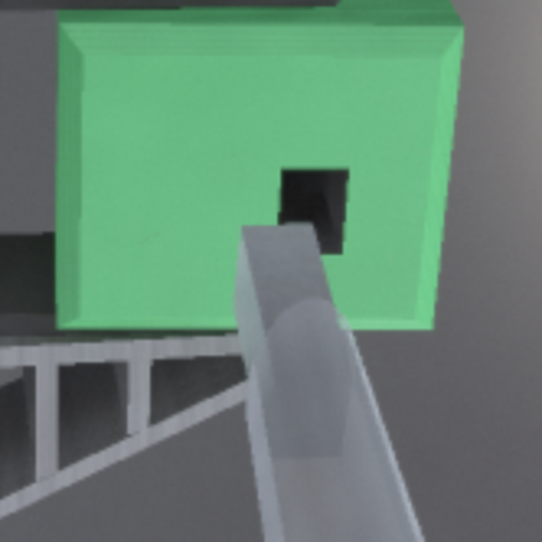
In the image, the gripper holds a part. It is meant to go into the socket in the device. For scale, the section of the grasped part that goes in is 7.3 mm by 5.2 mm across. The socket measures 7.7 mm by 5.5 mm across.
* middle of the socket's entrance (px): (312, 211)
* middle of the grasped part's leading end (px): (271, 263)
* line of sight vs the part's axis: 39.9°
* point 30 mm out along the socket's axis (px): (361, 383)
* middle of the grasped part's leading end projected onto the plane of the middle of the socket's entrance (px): (247, 159)
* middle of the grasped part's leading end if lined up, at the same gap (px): (343, 319)

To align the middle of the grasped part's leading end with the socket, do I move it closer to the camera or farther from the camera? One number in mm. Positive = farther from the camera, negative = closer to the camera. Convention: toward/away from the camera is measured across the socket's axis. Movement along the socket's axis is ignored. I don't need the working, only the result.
5.9

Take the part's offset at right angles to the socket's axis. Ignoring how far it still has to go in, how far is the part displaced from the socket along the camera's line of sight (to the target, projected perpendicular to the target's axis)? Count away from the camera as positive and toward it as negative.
-5.9 mm

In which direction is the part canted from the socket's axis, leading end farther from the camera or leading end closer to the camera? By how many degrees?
closer, 14.6°

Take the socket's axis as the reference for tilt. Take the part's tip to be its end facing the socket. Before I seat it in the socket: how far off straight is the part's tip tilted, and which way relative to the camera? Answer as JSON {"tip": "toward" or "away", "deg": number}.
{"tip": "toward", "deg": 14.6}

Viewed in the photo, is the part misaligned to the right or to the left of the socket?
Left

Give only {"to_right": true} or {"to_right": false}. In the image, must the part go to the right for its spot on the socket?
{"to_right": true}

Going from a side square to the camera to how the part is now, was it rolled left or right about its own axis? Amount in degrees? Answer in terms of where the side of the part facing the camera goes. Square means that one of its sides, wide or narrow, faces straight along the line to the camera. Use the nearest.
right, 15.5°
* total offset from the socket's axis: 7.1 mm
